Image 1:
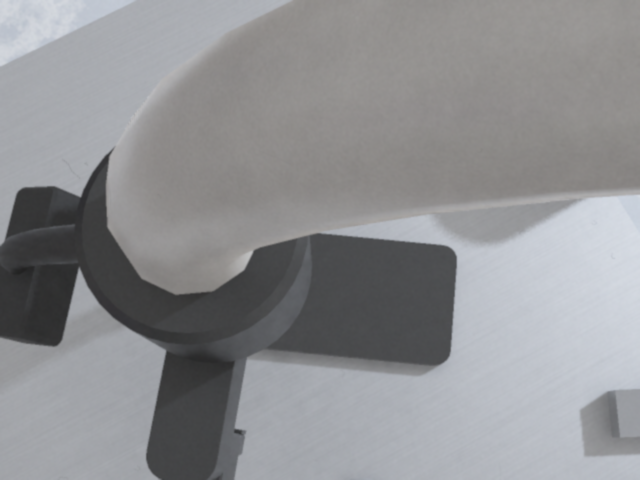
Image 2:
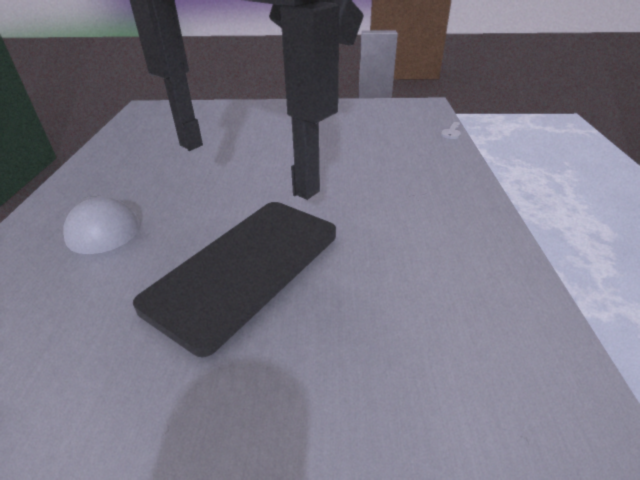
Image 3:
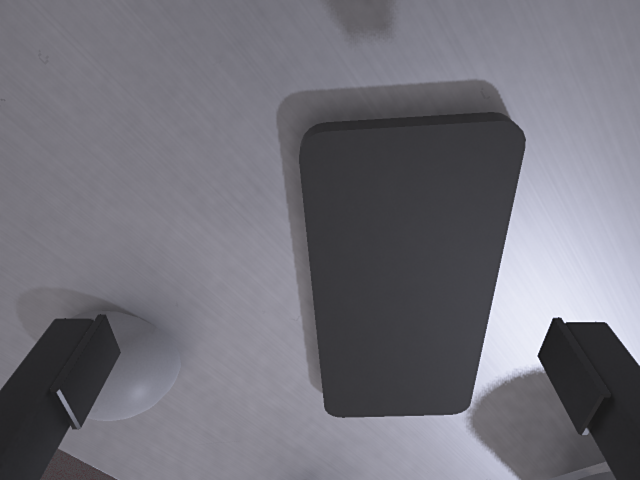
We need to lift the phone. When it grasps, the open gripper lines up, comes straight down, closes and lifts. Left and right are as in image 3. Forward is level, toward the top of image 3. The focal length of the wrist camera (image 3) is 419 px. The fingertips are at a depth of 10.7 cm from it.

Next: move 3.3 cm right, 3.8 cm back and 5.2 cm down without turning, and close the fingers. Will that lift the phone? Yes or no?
Yes
